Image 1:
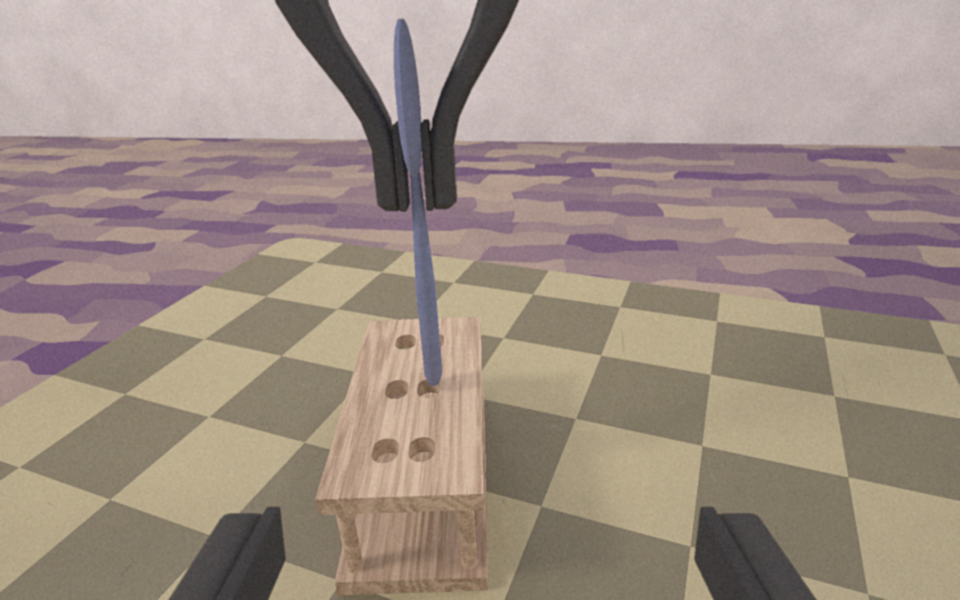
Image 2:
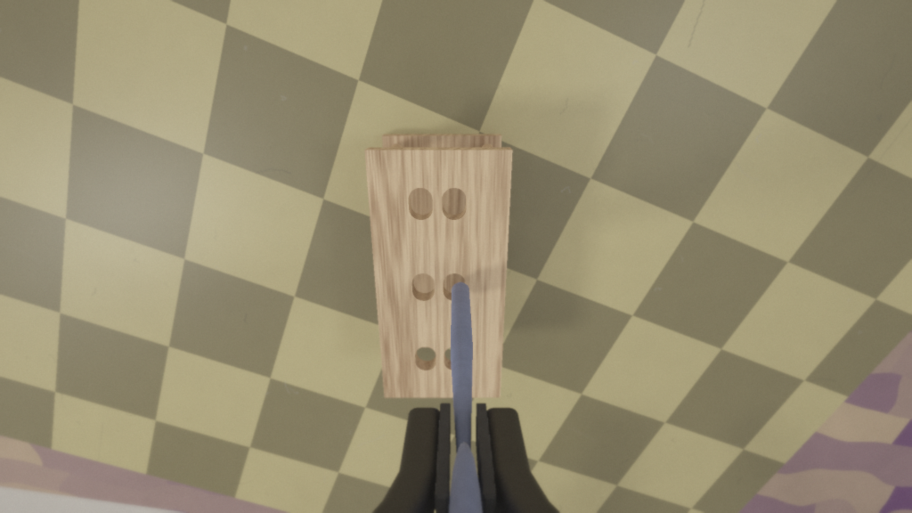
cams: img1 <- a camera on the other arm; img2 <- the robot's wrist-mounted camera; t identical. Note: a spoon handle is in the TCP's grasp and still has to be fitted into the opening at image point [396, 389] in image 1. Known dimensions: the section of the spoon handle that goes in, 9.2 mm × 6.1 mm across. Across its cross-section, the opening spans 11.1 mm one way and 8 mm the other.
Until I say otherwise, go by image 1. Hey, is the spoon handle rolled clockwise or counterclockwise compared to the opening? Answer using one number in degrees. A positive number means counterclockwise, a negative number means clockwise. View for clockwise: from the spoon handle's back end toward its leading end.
0
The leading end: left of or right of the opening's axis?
right
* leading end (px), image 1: (434, 381)
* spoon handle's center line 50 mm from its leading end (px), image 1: (422, 249)
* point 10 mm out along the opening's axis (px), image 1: (393, 365)
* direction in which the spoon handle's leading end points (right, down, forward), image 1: [0.04, 0.88, 0.48]
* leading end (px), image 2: (460, 289)
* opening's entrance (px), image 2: (423, 287)
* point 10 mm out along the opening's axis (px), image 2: (421, 300)
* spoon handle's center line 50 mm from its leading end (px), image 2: (462, 381)
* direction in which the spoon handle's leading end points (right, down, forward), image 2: [0.00, -0.39, 0.92]
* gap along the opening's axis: 2 mm
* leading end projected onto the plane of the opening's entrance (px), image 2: (460, 285)
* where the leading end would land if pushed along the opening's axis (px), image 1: (434, 386)
